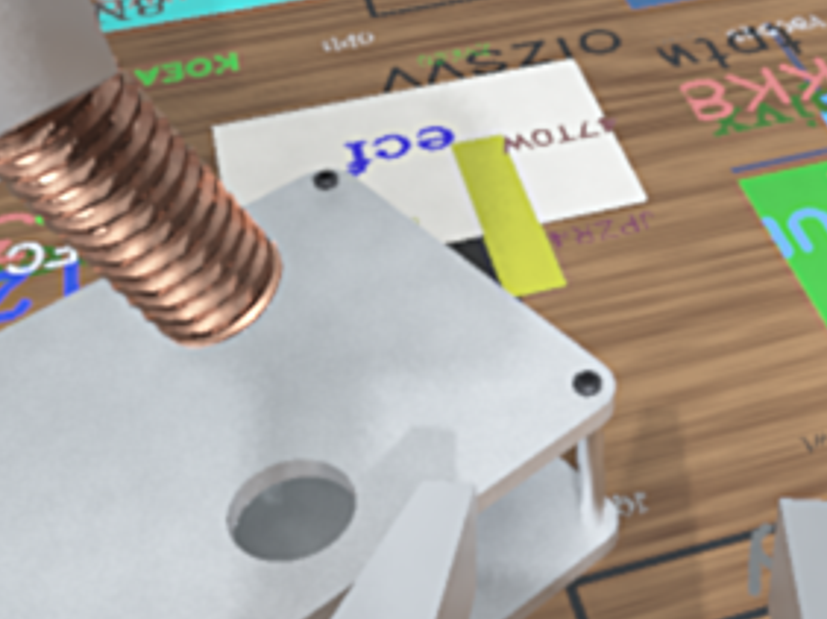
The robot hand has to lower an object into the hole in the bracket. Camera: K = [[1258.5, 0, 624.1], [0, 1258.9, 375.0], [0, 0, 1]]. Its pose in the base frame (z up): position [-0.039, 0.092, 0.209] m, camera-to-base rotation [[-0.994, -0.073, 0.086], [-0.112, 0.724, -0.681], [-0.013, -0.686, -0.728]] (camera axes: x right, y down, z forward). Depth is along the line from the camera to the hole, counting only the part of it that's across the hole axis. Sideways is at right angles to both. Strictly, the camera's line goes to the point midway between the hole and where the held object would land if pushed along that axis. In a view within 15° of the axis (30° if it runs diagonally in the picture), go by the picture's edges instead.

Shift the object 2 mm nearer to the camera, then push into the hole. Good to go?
Not yet. Swing the object's rear end 20 degrees to the right, pivoting on its tip. Then make that move, and slide it straight in.

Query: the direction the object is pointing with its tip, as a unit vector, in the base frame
[-0.29, -0.18, -0.94]

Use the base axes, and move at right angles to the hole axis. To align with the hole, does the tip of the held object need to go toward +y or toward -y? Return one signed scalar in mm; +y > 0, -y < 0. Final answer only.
2

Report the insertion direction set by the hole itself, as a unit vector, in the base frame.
[0.00, 0.00, -1.00]

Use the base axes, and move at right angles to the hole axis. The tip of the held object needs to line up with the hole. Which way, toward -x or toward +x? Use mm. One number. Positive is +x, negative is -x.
-1

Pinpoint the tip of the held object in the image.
(222, 292)

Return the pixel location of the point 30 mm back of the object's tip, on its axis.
(81, 144)

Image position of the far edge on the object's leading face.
(209, 252)

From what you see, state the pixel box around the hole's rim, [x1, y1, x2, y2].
[226, 459, 356, 561]

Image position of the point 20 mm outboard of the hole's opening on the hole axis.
(265, 429)

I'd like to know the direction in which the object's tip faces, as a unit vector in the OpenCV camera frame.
[0.32, 0.54, 0.78]

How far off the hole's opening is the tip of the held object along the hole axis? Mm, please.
46 mm

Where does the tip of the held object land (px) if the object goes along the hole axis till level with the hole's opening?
(291, 498)

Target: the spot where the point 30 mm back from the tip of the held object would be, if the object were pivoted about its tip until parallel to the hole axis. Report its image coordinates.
(162, 110)

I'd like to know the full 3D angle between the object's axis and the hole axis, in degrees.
20 degrees
